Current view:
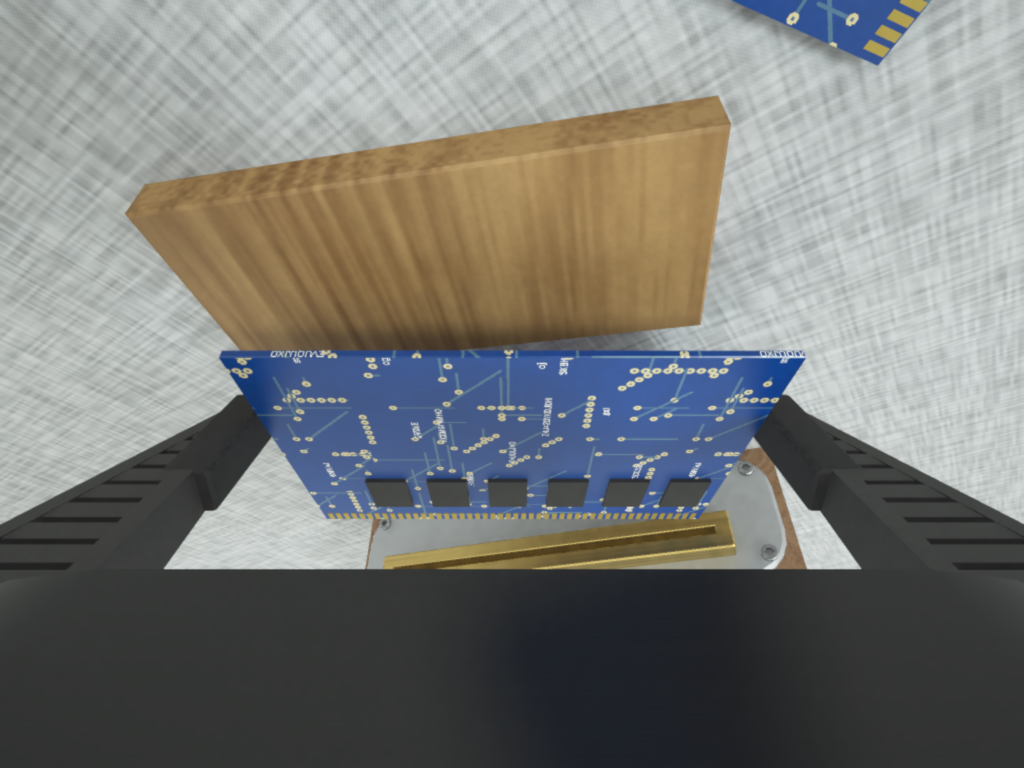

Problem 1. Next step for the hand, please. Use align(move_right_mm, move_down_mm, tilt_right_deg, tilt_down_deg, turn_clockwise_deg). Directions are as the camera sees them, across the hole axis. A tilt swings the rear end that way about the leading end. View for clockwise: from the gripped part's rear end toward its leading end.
align(0.6, 1.5, -20, -1, 0)
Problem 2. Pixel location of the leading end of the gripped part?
(512, 516)
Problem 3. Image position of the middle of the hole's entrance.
(541, 551)
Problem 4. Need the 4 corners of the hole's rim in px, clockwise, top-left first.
(399, 566), (706, 526), (708, 534), (398, 572)
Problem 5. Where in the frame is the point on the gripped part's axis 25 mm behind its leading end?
(512, 472)
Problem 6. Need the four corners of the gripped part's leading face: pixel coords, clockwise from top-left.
(337, 513), (687, 513), (688, 519), (336, 519)
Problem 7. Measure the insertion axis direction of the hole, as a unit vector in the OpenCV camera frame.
[0.34, 0.57, 0.75]
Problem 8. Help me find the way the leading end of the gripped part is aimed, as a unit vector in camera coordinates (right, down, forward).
[0.00, 0.60, 0.80]
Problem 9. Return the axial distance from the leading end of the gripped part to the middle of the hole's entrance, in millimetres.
22.8
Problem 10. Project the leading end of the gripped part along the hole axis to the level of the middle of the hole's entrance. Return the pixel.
(538, 546)
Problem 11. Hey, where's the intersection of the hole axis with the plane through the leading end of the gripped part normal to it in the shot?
(514, 521)
